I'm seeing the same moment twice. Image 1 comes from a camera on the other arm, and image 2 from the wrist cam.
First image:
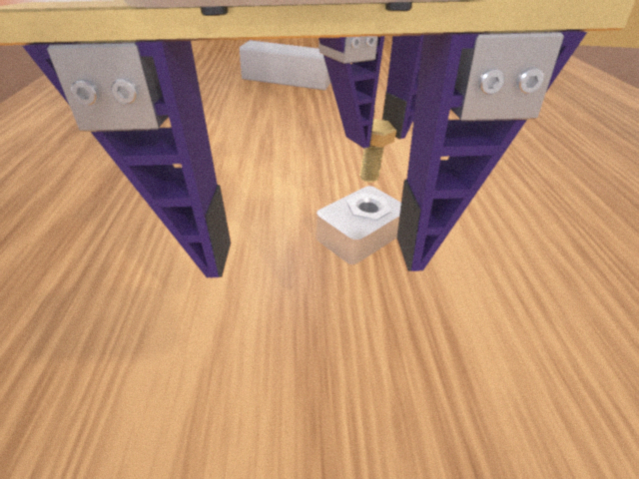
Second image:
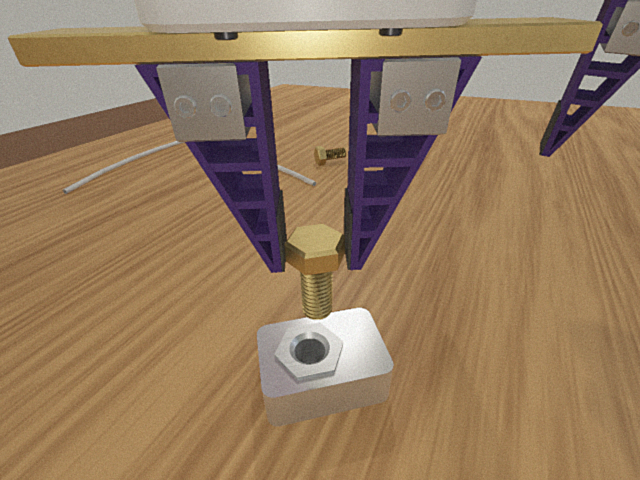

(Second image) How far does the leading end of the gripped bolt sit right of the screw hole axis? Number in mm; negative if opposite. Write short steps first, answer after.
Tip at x=317, y=310, screw hole at x=309, y=347
Gap along the axis ≈ 21.8 mm
Pushed straight in, it lands at x=318, y=346
Its miss has a component of 9.0 px right
Scale that way ≈ 2.34 px/mm
Offset = 9.0 / 2.34 = 3.8 mm
=> 3.8

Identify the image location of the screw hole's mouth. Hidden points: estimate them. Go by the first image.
x=369, y=205

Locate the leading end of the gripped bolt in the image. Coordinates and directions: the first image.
x=369, y=177

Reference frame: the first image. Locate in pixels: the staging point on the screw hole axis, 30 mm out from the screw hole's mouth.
x=376, y=164

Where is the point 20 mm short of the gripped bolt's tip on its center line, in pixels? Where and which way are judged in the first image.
x=373, y=148

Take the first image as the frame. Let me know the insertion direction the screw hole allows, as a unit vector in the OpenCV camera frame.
[-0.05, 0.76, 0.65]

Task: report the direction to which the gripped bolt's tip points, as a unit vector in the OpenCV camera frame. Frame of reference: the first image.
[-0.05, 0.76, 0.65]

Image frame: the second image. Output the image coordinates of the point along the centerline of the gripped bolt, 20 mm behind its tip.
x=316, y=270

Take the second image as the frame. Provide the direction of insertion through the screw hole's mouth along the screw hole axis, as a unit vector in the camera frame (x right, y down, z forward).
[0.02, 0.83, 0.55]

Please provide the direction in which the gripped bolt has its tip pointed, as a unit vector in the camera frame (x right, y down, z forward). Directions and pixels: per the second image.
[0.02, 0.83, 0.55]

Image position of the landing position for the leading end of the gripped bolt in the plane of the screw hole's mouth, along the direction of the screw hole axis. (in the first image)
x=364, y=206
